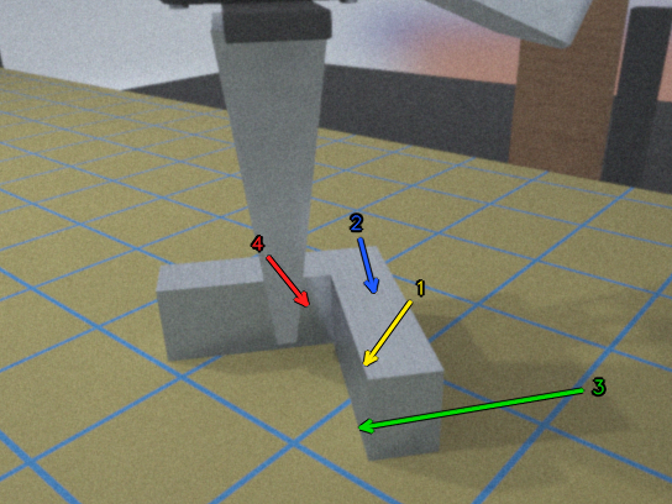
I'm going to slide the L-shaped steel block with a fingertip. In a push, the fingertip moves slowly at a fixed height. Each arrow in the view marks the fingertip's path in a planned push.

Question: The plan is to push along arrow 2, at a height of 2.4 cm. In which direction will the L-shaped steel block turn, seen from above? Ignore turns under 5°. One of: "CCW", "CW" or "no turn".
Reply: CW

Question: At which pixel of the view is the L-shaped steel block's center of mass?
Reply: (317, 323)

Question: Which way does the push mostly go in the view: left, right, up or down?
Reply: down

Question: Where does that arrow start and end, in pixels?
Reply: From (360, 239) to (373, 290)
